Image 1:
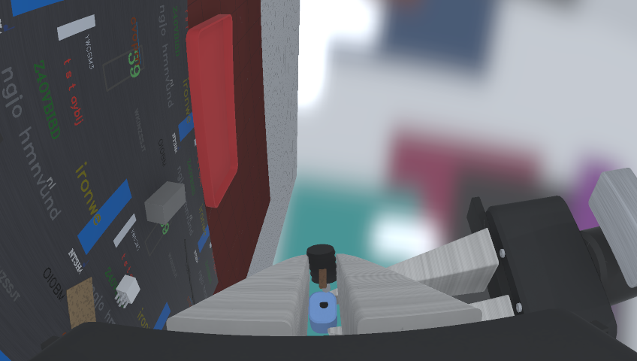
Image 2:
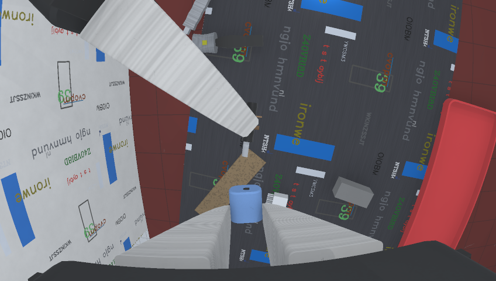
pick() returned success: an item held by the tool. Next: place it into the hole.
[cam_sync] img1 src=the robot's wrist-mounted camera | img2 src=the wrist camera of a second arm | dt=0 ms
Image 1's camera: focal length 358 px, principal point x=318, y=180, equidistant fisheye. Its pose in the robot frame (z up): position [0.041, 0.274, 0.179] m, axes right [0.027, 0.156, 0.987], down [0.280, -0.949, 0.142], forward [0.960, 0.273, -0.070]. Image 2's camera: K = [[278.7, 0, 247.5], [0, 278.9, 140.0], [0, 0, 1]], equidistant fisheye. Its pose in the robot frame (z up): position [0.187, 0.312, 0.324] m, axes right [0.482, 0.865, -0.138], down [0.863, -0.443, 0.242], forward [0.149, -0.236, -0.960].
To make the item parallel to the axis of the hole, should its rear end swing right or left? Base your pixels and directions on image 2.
left
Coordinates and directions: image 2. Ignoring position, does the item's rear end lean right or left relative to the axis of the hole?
right
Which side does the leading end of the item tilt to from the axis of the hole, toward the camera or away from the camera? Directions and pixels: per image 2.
toward
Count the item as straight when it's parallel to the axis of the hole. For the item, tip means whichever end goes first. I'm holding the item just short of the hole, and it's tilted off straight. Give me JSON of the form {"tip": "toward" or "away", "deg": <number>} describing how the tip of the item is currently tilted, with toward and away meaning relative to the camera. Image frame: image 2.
{"tip": "toward", "deg": 3}
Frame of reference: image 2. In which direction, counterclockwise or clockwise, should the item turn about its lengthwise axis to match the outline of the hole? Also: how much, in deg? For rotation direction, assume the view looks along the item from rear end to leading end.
Can't tell exactly from this view: probably between 6° clockwise and 28° counterclockwise. A closer look or another angle would help.
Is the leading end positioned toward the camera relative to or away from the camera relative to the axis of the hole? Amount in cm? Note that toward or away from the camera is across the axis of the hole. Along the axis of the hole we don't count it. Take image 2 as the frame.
0.18 cm toward
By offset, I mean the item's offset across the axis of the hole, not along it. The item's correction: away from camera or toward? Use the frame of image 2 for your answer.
Away from the camera.
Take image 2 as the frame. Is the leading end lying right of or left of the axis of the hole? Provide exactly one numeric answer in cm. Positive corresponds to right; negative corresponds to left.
0.01
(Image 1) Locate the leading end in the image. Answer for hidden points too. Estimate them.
x=326, y=289
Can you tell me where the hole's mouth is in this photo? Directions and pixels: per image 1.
x=323, y=304
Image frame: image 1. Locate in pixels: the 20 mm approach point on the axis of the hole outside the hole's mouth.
x=322, y=288
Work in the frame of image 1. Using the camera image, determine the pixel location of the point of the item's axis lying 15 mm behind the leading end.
x=323, y=270
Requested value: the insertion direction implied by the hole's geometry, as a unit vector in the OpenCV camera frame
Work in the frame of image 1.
[0.05, 0.67, 0.74]
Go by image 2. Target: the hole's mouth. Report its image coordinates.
x=246, y=188
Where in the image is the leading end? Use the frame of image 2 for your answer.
x=245, y=156
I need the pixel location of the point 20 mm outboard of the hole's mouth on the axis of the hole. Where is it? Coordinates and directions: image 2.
x=245, y=154
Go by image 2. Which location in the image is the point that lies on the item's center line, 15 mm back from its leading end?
x=248, y=129
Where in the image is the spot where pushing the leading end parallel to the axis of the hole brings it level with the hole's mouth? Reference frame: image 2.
x=247, y=189
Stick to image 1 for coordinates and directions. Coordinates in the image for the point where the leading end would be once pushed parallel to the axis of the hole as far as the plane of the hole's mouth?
x=327, y=304
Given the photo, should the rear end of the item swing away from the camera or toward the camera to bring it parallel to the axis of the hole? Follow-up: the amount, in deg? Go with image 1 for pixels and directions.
10° toward
